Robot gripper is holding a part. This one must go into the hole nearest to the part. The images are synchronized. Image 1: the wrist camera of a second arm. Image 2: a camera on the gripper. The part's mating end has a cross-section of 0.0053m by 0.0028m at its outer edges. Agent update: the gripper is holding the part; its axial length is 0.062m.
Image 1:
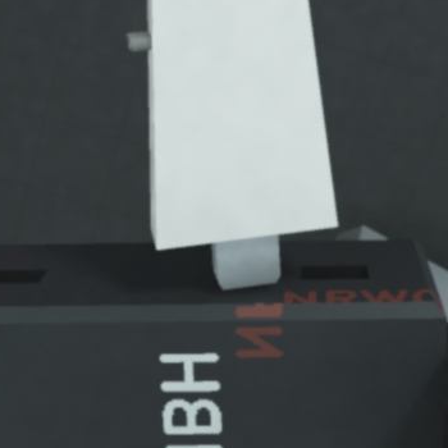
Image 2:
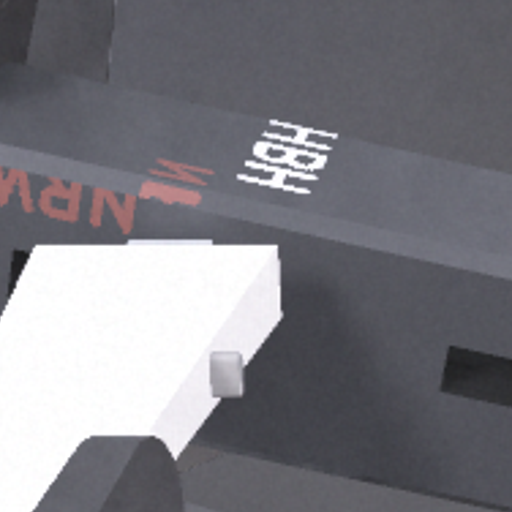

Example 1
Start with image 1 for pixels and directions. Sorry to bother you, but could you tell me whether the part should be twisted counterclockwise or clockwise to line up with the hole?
Clockwise

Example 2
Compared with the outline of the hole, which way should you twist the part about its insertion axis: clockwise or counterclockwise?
Twist it clockwise.

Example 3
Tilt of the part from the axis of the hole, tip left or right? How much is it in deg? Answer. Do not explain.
2° right

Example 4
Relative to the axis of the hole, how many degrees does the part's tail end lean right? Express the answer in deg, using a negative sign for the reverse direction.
-2

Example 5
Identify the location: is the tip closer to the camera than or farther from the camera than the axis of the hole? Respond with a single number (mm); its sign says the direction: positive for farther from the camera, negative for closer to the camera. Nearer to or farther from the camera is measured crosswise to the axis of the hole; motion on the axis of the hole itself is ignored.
-4.0

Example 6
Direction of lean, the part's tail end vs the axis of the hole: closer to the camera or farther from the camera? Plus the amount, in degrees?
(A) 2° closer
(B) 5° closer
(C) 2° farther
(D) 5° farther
B

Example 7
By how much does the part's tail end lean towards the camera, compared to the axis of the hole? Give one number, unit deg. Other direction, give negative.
5
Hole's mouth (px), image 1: (334, 272)
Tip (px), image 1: (247, 280)
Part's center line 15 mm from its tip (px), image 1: (235, 112)
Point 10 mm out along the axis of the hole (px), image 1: (333, 164)
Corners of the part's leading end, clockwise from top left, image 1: (219, 278), (270, 271), (276, 282), (223, 289)
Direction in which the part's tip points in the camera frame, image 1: [0.05, 0.91, 0.41]
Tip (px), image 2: (174, 257)
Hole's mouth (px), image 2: (55, 282)
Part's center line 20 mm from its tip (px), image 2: (108, 365)
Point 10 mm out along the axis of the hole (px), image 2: (10, 345)
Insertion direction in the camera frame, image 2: [0.04, -0.39, 0.92]
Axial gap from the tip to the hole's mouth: 0.9 mm
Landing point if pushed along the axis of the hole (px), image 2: (177, 252)
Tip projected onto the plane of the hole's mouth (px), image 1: (247, 289)
